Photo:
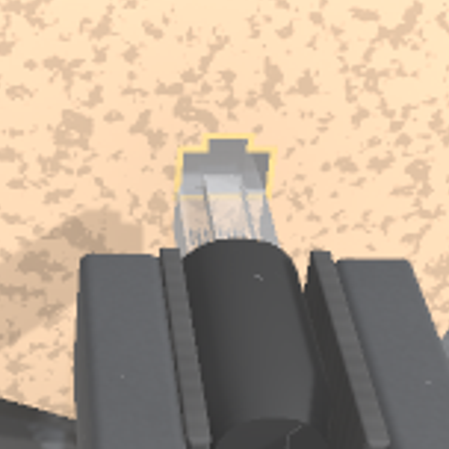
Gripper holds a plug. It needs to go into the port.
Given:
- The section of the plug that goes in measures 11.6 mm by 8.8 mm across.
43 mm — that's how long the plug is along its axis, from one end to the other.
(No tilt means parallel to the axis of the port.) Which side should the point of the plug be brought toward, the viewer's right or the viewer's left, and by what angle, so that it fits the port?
The viewer's left, 3°

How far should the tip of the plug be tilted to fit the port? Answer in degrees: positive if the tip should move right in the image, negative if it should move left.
-3°

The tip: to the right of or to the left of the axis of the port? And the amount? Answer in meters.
0.0022 m left

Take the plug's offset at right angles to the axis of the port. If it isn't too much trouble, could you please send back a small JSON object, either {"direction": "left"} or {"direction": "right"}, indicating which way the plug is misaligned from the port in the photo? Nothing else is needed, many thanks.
{"direction": "left"}

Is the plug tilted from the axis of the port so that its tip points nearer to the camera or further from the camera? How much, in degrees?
1 deg nearer

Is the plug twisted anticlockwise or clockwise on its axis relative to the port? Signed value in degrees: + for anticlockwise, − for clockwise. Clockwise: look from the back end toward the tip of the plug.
-1

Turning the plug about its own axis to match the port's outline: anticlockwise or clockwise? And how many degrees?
1 deg anticlockwise
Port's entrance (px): [224, 173]
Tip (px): [218, 207]
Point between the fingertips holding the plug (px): [236, 310]
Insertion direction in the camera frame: [-0.04, -0.49, 0.87]
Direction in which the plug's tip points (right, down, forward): [0.00, -0.52, 0.85]
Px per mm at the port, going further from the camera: 5.9
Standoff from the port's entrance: 0.0079 m
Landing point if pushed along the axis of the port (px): [208, 174]
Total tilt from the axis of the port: 3 deg
